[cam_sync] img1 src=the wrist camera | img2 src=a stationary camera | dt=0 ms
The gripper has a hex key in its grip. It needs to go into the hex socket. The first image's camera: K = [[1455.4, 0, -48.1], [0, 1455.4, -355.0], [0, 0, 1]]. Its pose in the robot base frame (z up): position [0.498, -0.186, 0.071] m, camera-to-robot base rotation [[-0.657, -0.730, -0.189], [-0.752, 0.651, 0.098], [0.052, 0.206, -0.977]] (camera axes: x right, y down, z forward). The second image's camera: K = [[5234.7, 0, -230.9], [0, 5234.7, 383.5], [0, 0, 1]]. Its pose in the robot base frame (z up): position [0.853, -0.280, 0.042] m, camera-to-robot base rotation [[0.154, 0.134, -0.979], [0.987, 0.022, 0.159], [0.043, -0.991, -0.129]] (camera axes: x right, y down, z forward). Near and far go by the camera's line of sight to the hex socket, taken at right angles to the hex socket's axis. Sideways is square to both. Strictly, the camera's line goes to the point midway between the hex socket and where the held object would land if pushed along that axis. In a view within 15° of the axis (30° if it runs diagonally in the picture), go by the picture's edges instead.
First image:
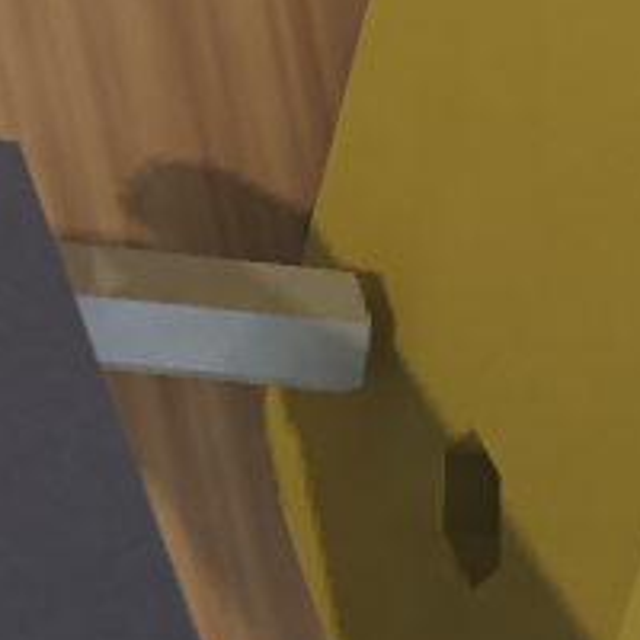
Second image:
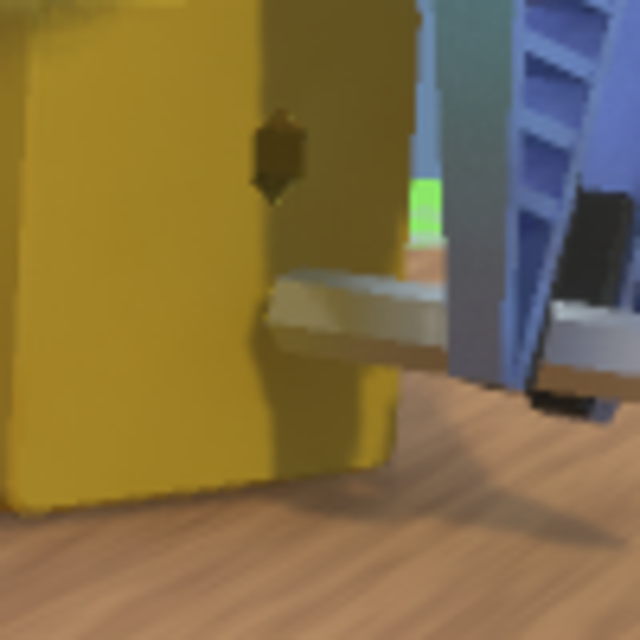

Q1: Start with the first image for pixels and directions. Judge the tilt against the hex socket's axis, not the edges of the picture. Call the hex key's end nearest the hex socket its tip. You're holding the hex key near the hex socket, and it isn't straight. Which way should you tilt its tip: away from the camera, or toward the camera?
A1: away
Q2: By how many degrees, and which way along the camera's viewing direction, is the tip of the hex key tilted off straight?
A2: 2° toward the camera
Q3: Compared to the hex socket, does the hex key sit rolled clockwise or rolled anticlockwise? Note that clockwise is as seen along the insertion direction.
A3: clockwise
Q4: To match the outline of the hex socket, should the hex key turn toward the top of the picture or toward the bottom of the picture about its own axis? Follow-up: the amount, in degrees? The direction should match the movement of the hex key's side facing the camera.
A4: up, 16 degrees
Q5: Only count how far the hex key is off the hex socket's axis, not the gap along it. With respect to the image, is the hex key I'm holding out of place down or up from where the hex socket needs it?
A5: up
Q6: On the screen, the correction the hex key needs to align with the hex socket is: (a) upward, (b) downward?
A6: (b) downward
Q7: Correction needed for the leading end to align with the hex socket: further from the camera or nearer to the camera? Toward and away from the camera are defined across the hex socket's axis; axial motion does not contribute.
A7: nearer
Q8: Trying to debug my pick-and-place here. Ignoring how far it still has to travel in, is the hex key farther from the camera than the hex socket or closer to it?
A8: Farther
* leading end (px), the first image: (353, 332)
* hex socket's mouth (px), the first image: (467, 505)
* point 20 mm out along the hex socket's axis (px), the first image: (98, 460)
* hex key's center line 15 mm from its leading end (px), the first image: (112, 308)
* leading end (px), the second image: (287, 308)
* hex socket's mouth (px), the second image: (278, 156)
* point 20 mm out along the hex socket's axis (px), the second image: (477, 179)
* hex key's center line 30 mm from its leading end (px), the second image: (599, 352)
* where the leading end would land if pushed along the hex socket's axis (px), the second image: (265, 305)
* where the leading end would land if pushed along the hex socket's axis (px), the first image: (389, 337)
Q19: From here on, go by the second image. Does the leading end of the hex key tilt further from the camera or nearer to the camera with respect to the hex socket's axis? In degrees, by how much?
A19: nearer, 2 degrees
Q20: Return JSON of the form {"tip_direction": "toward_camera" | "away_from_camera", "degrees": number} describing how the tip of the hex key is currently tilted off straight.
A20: {"tip_direction": "toward_camera", "degrees": 2}
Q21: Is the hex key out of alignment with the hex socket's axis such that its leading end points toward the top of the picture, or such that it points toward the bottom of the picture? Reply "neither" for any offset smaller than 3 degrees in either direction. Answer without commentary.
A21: neither
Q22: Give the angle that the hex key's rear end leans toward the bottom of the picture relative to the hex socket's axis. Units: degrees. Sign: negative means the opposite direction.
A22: 0
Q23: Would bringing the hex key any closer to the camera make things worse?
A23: No
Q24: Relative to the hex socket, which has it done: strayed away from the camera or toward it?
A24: away
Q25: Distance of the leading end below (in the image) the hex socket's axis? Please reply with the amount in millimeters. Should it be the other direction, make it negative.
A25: 12.4
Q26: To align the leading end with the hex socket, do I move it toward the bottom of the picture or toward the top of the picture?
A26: up
